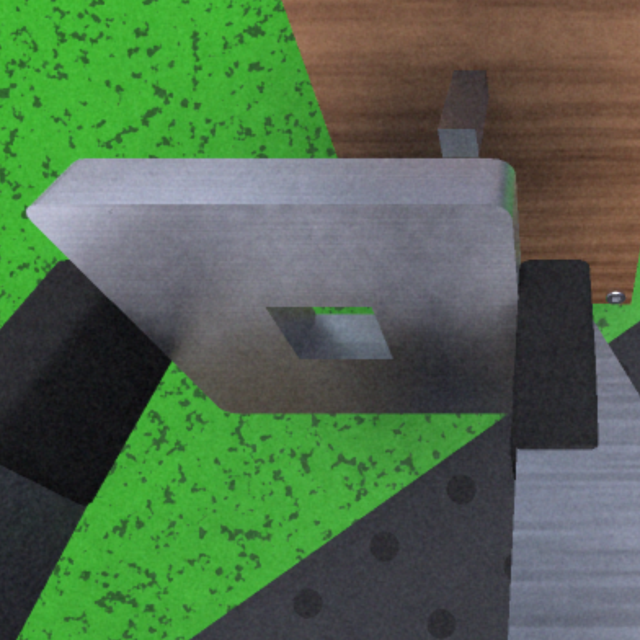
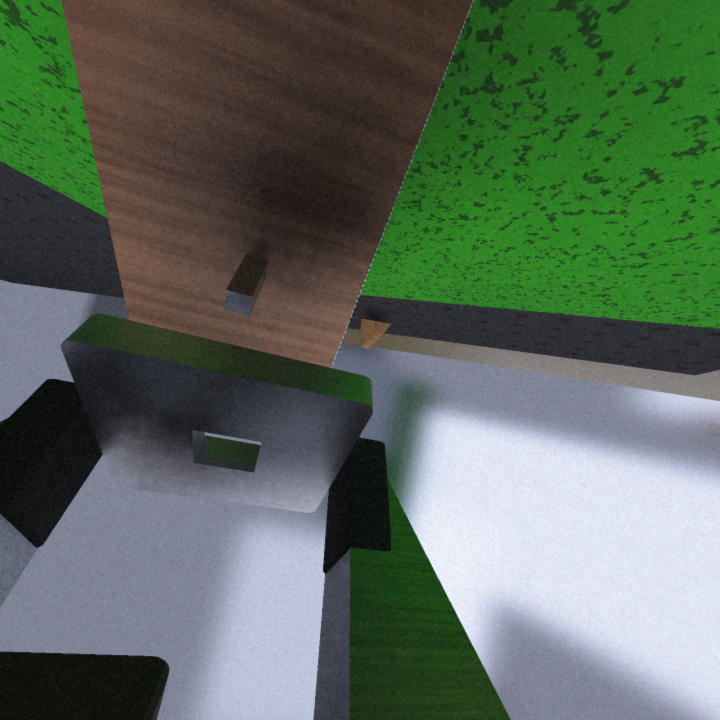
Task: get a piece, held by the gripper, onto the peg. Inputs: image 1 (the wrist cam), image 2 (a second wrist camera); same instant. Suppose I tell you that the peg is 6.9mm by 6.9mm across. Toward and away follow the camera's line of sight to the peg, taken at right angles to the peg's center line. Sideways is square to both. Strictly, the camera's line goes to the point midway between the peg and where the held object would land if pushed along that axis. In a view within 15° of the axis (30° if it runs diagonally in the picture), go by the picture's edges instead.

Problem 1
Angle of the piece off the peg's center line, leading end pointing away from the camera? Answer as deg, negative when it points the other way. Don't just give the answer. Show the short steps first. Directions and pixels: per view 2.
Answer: If it were straight, the piece would be seen about 58° from end-on
It's seen about 57° from end-on
Its back end leans 58 - 57 = 1° nearer to the camera, so its leading end points further from the camera
=> 1
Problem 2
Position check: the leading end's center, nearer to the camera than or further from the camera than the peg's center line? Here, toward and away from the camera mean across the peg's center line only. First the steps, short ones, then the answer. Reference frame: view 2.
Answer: View 2: leading end at [235, 424], peg at [238, 303]
View 1: leading end at [348, 288], peg at [458, 143]
Let g be the gap along the axis, d the offset away from view 2's camera, and s the offset to the right in view 2
s ≈ 9.8 mm
In view 2 it looks 23.3 mm out along the axis: 0.63 g + 0.77 d - 0.06 s = 23.3
In view 1 it looks 21.8 mm out along the axis: 0.63 g - 0.77 d + 0.07 s = 21.8
Solving: g = 35.7 mm, d = 1.8 mm
=> Further
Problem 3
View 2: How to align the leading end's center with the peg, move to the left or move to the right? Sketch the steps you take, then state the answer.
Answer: Leading end at [235, 424], peg at [238, 303]
Gap along the axis ≈ 35.6 mm
Pushed straight on, it lands at [270, 322]
Its miss has a component of 36.5 px to the right
Scale that way ≈ 3.74 px/mm
Offset = 36.5 / 3.74 = 9.8 mm
=> Left
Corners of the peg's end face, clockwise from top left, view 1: [437, 128], [475, 128], [478, 157], [442, 157]
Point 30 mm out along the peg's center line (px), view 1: [430, 272]
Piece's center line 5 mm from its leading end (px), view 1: [337, 322]
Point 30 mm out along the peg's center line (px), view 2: [198, 384]
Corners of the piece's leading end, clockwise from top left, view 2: [87, 308], [375, 377], [316, 488], [131, 460]
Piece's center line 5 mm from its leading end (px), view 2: [228, 445]
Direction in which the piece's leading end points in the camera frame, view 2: [0.00, -0.68, 0.73]
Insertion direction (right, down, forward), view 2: [0.00, -0.70, 0.72]
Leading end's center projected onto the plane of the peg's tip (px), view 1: [405, 127]
